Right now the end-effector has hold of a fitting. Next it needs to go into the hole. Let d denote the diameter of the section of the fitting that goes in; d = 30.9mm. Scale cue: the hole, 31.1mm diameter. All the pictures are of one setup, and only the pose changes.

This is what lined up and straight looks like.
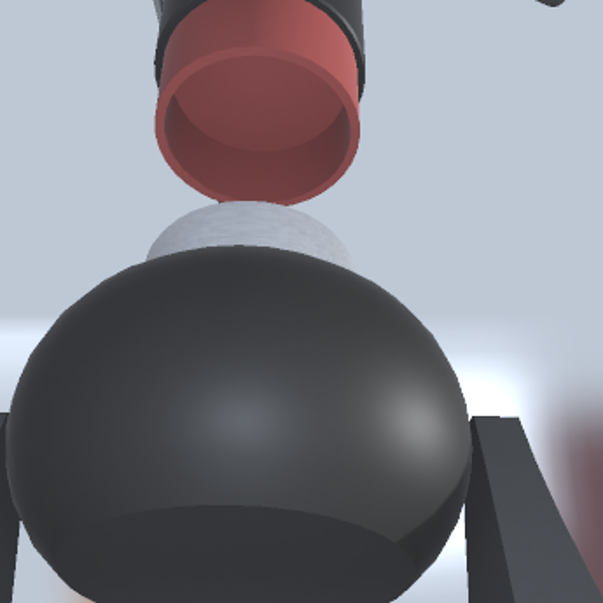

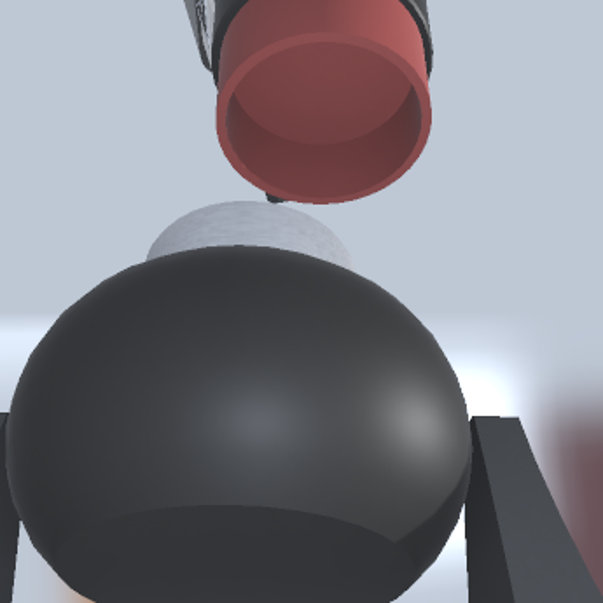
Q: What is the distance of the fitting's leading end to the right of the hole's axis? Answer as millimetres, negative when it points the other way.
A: -11.0

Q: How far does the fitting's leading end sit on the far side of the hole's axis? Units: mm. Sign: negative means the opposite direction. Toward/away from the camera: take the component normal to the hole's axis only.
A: +5.5
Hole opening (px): (323, 127)
